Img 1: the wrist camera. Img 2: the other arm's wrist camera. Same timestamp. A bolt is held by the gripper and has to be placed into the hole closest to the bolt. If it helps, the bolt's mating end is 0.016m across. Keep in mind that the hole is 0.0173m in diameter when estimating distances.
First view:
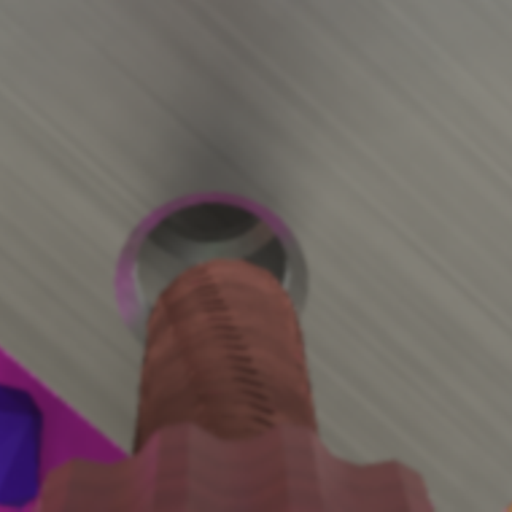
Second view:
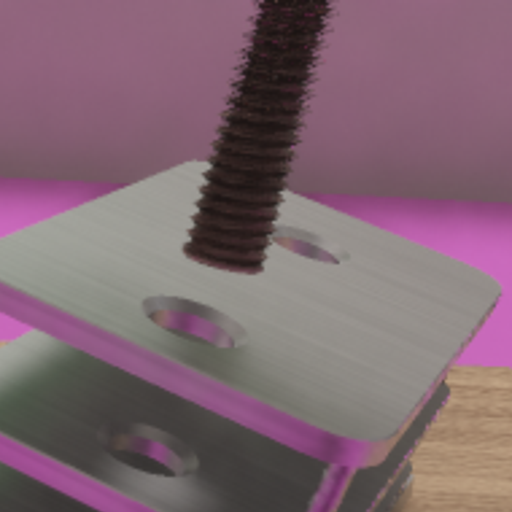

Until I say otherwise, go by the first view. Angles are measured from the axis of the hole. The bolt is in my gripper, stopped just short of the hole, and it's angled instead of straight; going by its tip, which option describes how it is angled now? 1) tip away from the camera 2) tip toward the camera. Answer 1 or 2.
1

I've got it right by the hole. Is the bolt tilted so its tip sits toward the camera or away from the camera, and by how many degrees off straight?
Tip away from the camera, 8.8°

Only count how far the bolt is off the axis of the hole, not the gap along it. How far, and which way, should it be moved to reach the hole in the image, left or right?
1.2 mm left

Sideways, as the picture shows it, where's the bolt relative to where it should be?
Too far right
